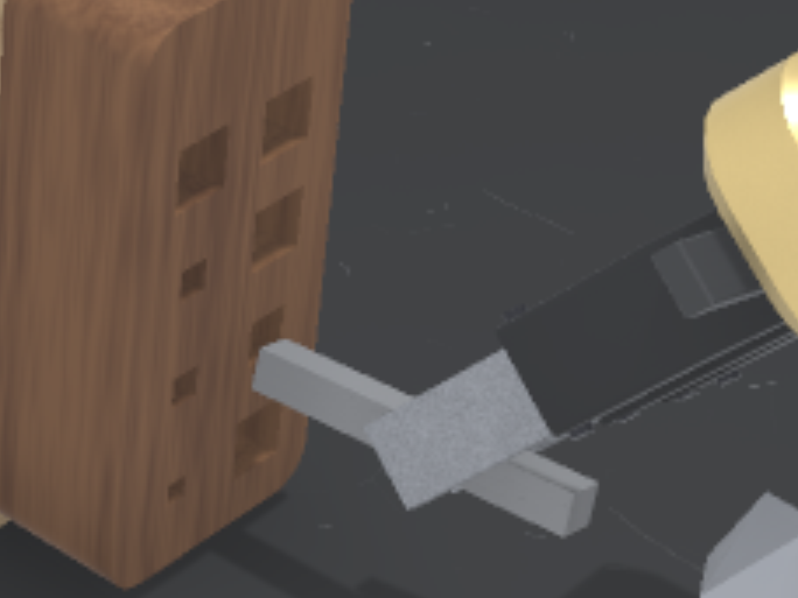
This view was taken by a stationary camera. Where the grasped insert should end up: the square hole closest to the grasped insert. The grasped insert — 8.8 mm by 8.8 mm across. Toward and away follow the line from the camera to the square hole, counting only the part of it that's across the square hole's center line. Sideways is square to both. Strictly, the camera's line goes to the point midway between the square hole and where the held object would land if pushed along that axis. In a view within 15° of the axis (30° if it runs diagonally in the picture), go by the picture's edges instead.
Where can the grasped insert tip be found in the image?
(268, 363)
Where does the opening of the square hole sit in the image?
(266, 335)
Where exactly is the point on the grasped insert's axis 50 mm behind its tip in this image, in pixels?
(494, 469)
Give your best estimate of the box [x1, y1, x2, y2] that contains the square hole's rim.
[248, 304, 285, 367]
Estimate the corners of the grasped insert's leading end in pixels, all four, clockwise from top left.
(260, 347), (285, 338), (277, 379), (251, 388)
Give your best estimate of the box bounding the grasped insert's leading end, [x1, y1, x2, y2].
[251, 338, 285, 388]
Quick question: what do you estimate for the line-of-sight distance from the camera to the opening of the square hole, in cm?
68.2 cm
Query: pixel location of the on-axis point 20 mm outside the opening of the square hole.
(351, 381)
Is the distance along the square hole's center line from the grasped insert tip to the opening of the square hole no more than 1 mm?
Yes
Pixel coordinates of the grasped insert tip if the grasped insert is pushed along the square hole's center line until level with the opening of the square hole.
(266, 362)
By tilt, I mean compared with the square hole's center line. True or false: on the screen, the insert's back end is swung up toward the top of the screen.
True
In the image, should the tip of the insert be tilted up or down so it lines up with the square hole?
up
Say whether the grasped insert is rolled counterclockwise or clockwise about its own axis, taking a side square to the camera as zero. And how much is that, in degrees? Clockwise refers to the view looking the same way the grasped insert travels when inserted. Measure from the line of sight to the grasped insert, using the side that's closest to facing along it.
Unclear from this view: somewhere between 9.0 deg counterclockwise and 46.0 deg counterclockwise. I'd look again from closer, or from another side.
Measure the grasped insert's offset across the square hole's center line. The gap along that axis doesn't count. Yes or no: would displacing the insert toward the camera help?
Yes
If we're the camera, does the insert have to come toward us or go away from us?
toward us
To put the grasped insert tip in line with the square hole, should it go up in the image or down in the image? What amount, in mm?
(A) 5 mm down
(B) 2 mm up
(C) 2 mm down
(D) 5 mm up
D
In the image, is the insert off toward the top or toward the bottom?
Bottom
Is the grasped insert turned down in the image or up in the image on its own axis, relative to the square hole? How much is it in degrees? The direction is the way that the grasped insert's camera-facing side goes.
Can't tell exactly from this view: somewhere between 27.0 deg up and 10.0 deg down. I'd look again from closer, or from another side.
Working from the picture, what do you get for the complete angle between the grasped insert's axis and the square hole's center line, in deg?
3.1 deg
